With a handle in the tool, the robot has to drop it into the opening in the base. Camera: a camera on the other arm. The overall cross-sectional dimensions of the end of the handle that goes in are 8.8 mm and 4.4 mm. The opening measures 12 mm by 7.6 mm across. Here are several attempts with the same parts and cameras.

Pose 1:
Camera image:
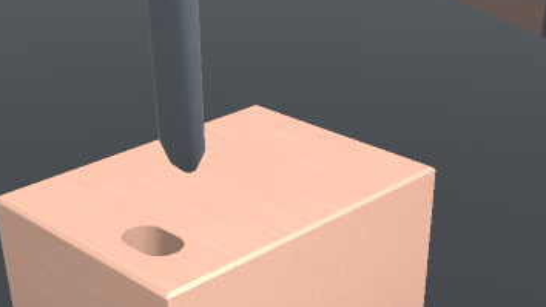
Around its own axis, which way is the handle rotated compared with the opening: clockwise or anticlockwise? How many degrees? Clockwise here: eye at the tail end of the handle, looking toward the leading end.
anticlockwise, 1°

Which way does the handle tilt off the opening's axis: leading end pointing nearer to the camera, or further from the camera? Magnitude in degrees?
further, 15°

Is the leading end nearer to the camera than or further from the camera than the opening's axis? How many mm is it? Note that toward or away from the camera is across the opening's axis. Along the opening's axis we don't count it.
further, 4.4 mm

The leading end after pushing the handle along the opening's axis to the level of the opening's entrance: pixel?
[187, 225]

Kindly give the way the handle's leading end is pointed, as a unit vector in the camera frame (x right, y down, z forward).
[-0.02, 0.68, 0.73]

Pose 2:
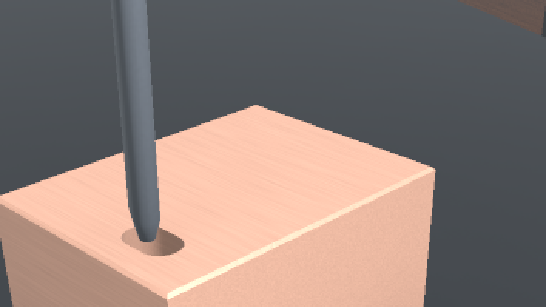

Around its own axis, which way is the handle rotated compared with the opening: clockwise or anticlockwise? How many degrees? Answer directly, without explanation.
clockwise, 28°

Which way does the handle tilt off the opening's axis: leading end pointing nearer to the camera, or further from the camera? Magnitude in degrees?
nearer, 1°

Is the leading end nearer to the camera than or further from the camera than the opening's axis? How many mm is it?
further, 1.7 mm

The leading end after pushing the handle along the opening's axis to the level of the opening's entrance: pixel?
[146, 236]

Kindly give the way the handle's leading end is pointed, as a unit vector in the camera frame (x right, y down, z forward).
[0.00, 0.85, 0.53]

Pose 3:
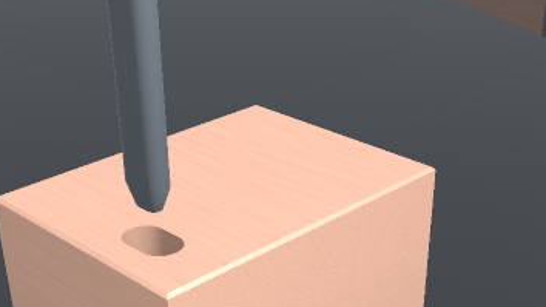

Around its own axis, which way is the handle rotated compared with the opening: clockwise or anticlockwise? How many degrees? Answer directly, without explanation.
0°

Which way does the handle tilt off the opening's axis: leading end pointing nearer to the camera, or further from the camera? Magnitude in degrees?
0°

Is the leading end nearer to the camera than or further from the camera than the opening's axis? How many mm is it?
0.0 mm

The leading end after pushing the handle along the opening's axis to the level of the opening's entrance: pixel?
[152, 240]

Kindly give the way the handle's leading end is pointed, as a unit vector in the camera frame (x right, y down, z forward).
[0.01, 0.84, 0.53]

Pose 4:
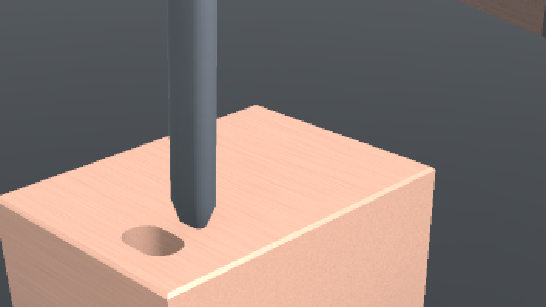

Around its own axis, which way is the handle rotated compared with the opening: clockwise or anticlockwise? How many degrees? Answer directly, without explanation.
anticlockwise, 5°

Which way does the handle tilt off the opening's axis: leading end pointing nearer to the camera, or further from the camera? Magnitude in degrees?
further, 1°

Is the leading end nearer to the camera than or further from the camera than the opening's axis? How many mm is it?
further, 5.0 mm

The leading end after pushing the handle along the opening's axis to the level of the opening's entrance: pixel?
[193, 224]

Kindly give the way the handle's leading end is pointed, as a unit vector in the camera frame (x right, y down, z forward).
[-0.04, 0.84, 0.54]

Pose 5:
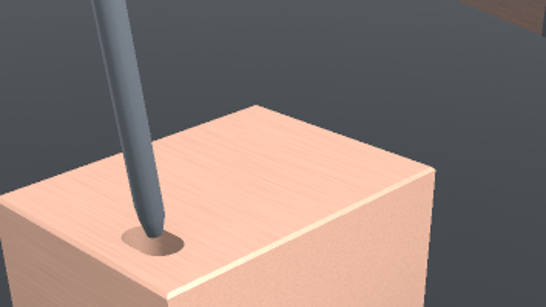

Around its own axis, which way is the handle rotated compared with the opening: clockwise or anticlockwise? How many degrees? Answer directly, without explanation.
clockwise, 29°

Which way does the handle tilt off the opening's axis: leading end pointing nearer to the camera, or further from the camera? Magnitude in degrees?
further, 3°

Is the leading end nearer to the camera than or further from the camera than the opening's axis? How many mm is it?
further, 2.6 mm

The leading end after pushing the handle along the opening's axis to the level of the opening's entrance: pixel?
[153, 233]

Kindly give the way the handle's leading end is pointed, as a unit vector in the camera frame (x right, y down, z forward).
[0.09, 0.80, 0.59]

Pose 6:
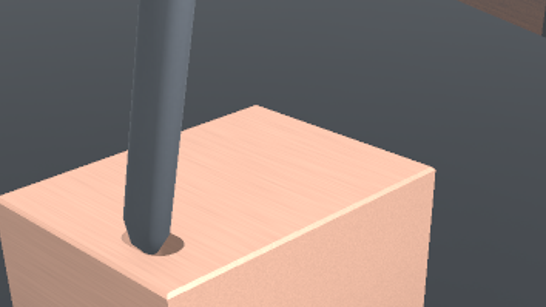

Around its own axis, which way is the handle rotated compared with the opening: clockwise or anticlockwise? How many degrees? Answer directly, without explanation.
anticlockwise, 3°

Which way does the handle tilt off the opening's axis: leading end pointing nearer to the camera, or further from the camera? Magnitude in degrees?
further, 7°

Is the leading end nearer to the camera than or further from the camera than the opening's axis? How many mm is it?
nearer, 4.3 mm

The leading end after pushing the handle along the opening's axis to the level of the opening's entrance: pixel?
[145, 253]

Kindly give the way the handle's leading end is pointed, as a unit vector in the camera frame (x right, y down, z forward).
[-0.16, 0.78, 0.60]

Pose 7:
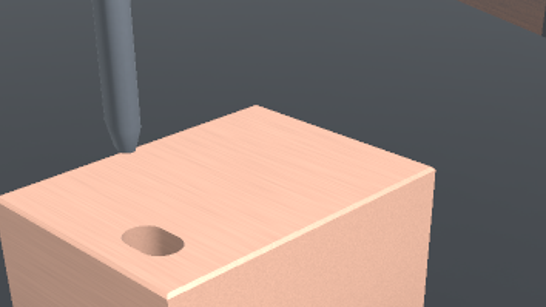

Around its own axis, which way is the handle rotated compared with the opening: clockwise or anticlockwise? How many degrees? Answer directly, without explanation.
clockwise, 21°

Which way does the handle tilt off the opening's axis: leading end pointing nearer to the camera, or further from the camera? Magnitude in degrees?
nearer, 2°

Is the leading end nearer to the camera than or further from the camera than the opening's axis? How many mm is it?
further, 4.0 mm

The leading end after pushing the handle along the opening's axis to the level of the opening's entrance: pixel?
[132, 230]

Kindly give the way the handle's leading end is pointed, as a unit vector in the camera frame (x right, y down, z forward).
[0.01, 0.86, 0.51]

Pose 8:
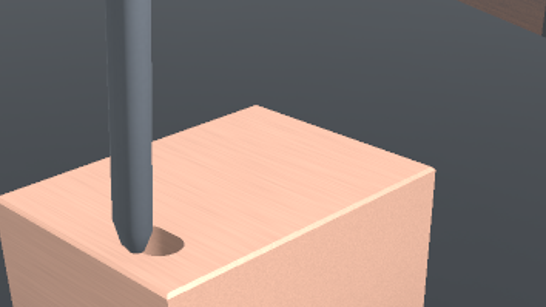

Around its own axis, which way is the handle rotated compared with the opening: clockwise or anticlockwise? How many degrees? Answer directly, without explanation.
clockwise, 10°

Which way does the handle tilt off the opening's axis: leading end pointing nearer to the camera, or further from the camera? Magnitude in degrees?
further, 2°

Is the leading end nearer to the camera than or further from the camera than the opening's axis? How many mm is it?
nearer, 1.9 mm

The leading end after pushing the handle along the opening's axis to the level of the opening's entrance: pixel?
[132, 247]

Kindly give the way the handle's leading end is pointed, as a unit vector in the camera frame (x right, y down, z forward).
[-0.06, 0.83, 0.55]
